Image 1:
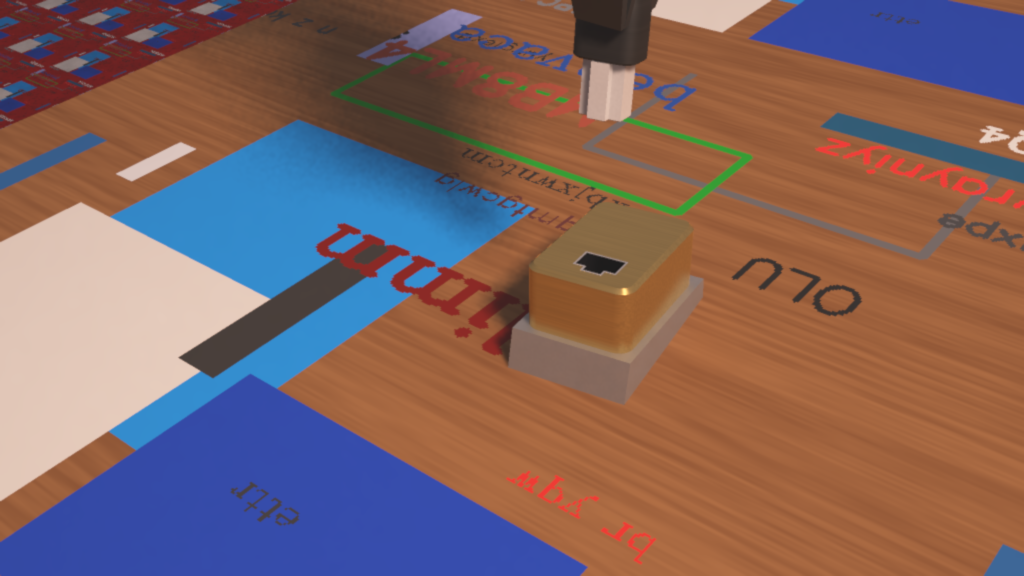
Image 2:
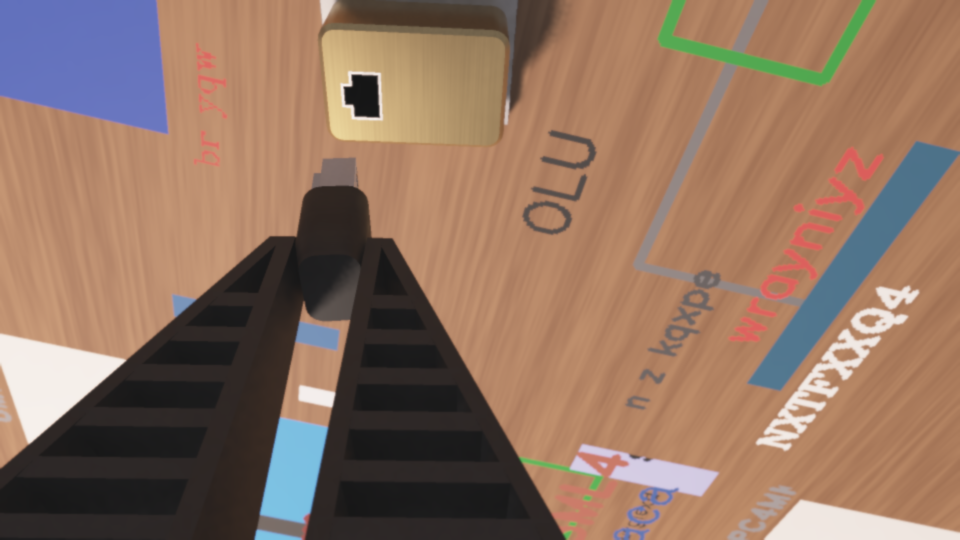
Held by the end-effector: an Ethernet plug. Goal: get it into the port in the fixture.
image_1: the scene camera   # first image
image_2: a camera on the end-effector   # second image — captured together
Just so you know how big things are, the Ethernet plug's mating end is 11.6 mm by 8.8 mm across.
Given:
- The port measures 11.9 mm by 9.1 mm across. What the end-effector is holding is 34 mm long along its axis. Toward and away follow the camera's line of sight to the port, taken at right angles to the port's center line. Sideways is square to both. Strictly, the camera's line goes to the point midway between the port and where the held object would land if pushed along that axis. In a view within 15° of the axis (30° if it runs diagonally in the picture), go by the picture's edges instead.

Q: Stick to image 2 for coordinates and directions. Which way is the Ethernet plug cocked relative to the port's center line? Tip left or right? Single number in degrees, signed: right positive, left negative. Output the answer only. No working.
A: -6
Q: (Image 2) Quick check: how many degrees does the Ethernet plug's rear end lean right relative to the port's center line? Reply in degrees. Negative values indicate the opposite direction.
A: 6
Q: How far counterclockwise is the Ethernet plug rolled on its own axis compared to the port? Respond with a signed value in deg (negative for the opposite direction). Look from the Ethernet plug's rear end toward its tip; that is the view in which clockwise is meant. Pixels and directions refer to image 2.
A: 1
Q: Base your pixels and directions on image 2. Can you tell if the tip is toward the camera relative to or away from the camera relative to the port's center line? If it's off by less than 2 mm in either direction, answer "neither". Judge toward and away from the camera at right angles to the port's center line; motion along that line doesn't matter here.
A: neither
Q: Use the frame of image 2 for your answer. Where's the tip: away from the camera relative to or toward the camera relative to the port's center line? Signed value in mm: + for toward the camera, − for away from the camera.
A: 0.7
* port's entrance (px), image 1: (600, 263)
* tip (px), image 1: (604, 115)
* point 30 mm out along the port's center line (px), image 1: (604, 163)
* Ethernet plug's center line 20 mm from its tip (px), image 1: (611, 37)
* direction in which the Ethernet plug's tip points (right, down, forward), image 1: [-0.05, 0.90, 0.43]
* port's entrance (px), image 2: (365, 96)
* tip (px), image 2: (342, 181)
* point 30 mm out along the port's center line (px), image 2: (349, 153)
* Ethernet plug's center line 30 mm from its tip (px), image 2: (334, 273)
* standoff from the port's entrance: 43.1 mm
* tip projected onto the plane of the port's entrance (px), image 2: (367, 94)
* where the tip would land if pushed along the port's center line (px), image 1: (599, 261)
